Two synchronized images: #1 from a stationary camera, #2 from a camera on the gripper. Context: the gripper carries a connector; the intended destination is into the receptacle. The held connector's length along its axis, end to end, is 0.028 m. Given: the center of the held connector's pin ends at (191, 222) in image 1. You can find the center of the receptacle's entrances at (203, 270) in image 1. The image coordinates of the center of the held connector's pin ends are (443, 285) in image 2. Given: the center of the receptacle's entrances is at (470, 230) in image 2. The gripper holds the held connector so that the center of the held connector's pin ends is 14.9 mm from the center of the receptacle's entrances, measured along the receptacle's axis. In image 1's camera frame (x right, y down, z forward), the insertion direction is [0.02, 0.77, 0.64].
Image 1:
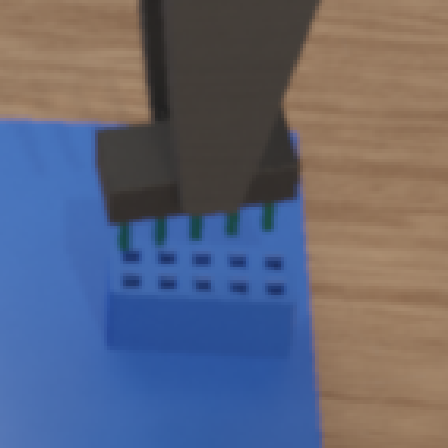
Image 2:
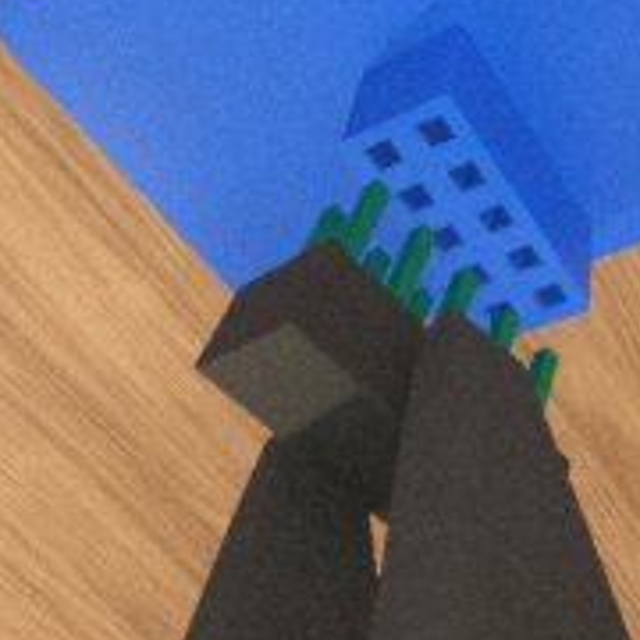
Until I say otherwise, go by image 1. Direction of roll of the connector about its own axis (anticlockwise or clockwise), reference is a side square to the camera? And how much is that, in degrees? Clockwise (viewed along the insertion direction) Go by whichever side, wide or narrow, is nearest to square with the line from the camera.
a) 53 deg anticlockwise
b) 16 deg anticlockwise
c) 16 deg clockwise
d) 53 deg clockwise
b
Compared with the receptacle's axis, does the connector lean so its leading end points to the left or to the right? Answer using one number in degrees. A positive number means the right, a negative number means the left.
1
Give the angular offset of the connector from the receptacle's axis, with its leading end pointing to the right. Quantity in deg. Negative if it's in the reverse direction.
1
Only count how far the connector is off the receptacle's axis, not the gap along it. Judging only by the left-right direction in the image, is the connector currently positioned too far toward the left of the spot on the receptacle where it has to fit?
Yes
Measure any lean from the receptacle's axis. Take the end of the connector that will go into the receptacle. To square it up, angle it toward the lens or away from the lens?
Toward the lens
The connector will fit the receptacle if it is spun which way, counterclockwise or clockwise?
clockwise
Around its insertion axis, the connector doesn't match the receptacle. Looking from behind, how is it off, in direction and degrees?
Counter-clockwise by 11°
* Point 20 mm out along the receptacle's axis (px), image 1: (210, 206)
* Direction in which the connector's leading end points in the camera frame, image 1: [0.07, 0.64, 0.76]
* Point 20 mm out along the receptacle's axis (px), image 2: (455, 333)
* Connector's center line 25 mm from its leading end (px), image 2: (381, 442)
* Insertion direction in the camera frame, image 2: [0.15, -0.68, 0.72]
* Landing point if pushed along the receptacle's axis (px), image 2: (455, 212)
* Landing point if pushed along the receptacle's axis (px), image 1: (186, 270)
